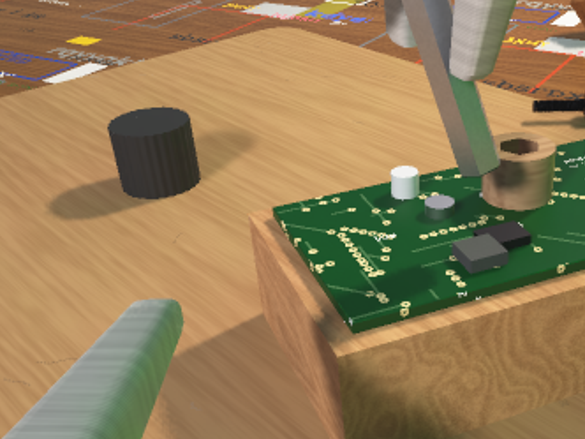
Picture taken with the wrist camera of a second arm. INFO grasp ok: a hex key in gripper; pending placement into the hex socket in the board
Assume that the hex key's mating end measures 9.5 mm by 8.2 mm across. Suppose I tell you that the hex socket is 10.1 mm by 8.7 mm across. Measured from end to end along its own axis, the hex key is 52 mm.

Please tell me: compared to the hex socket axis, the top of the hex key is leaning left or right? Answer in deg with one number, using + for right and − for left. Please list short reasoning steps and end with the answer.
Tip at (481, 169)
30 mm back along its center line: (435, 29)
If it were straight, that would be at (485, 22)
The difference has a component of 49.3 px left
At about 5.27 px/mm, that's 49.3 / 5.27 = 9.4 mm
Its top leans asin(9.4 / 30) = 18° that way, so its tip points right
So: -18
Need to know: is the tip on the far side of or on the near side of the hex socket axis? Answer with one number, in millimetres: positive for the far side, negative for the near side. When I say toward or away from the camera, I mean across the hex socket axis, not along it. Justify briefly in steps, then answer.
Tip at (481, 169), hex socket at (519, 146)
Gap along the axis ≈ 4.7 mm
Pushed straight in, it lands at (480, 189)
Its miss has a component of 43.7 px to the near side
Scale that way ≈ 1.87 px/mm
Offset = 43.7 / 1.87 = 23.4 mm
So: -23.4
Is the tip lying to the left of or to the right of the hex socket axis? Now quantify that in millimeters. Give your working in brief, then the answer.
Tip at (481, 169), hex socket at (519, 146)
Gap along the axis ≈ 4.7 mm
Pushed straight in, it lands at (480, 189)
Its miss has a component of 36.9 px left
Scale that way ≈ 4.5 px/mm
Offset = 36.9 / 4.5 = 8.2 mm
So: 8.2 mm left
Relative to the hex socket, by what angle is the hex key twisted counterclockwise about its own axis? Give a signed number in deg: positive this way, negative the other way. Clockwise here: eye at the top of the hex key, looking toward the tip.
2
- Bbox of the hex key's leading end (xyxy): [464, 160, 497, 177]
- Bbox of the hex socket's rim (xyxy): [500, 138, 538, 154]
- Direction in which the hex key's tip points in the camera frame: [0.33, 0.81, 0.48]
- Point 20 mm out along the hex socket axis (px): (524, 61)
